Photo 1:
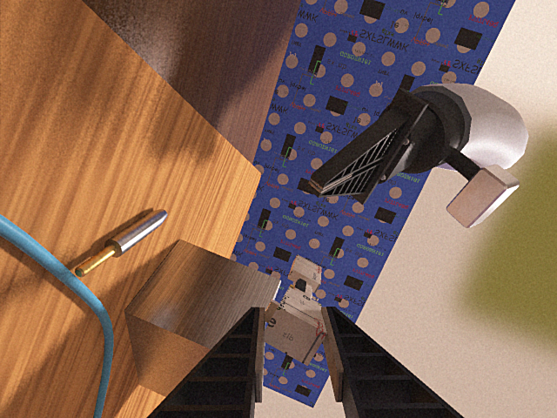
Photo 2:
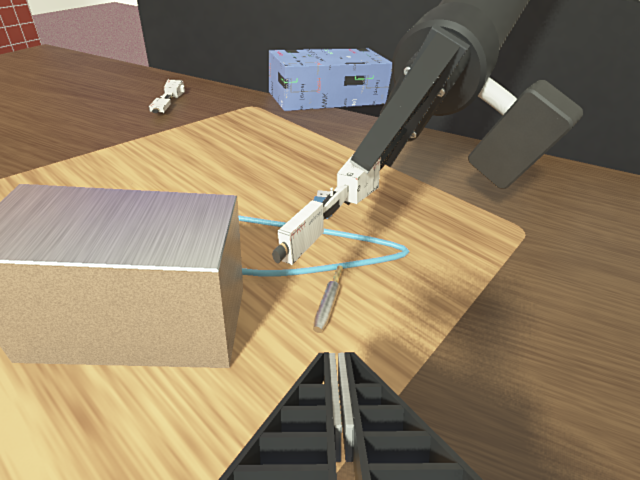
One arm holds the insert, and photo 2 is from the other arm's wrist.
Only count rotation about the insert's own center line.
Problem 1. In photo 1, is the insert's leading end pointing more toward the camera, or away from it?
Away

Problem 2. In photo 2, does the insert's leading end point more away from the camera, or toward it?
Toward

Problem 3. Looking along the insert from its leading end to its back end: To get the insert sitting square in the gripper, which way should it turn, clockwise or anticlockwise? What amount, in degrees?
Clockwise, 27°
